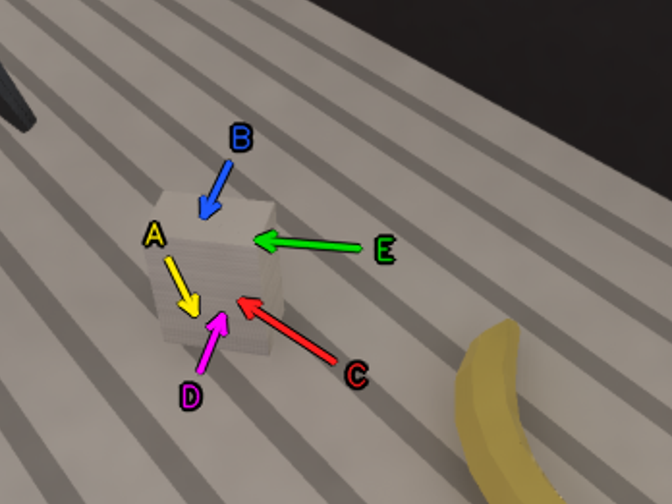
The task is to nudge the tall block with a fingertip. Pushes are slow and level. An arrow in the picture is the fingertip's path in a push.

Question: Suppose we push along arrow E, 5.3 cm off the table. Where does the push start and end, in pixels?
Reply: From [358, 248] to [257, 240]

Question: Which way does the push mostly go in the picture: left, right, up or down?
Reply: left

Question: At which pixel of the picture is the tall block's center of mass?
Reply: [217, 274]

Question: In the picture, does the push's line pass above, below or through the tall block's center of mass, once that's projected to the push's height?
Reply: Above it

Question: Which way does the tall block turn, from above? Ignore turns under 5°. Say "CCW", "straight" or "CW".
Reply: CCW
